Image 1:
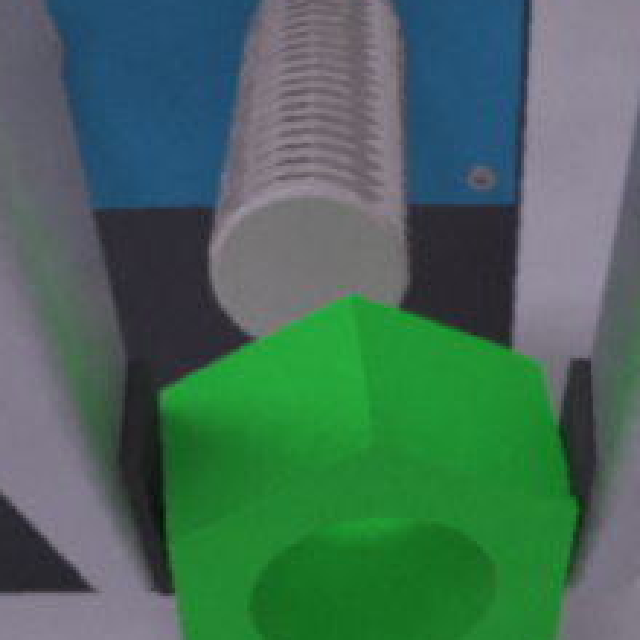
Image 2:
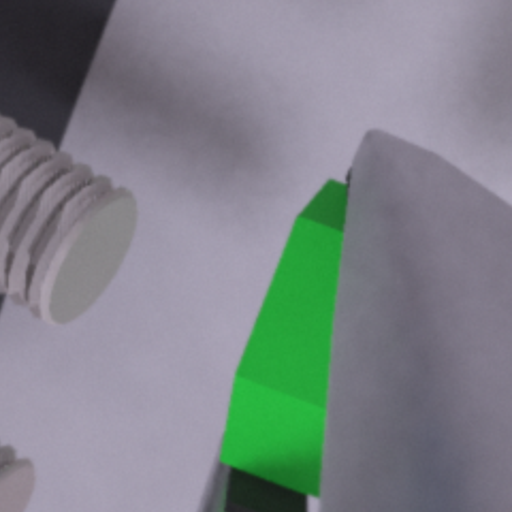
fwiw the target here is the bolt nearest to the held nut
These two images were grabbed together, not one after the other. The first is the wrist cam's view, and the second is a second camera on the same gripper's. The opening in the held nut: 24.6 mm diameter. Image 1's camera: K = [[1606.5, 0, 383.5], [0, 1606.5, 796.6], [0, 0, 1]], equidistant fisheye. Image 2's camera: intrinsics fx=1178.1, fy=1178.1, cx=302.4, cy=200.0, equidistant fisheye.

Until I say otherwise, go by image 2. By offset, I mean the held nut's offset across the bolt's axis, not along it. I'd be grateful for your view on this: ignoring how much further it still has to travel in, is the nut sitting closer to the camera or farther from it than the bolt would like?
farther
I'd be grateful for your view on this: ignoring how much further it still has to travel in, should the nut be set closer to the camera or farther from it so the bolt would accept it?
closer
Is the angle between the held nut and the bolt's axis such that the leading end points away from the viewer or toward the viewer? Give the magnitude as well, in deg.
toward, 5 deg
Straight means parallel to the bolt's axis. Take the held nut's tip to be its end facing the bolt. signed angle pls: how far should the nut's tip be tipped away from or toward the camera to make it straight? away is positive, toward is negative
+5°
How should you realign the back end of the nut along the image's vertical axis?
Tilt it down
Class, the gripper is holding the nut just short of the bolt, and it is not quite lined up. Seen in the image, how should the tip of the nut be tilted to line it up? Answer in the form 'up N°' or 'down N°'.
up 10°
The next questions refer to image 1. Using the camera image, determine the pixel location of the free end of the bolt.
[308, 275]
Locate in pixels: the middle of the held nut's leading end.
[351, 446]
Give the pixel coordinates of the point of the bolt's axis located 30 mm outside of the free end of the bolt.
[298, 428]
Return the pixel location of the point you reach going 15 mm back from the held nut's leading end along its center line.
[367, 555]
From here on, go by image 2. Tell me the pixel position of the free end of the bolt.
[94, 261]
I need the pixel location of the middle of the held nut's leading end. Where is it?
[274, 317]
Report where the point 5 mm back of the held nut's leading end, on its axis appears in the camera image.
[307, 329]
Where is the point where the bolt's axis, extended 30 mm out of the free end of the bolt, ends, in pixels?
[263, 365]
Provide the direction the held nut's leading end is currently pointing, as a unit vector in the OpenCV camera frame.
[-0.93, -0.34, 0.12]
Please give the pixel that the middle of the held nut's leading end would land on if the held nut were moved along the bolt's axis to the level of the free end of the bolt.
[121, 225]
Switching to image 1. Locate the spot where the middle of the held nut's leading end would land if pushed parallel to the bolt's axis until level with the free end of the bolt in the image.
[354, 305]
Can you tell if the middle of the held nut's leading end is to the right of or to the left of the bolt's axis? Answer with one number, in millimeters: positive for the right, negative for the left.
5.6
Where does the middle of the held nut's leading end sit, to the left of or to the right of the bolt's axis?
right
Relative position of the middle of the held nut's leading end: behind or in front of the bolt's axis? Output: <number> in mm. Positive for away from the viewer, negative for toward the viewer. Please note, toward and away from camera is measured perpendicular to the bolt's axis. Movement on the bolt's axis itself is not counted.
4.0
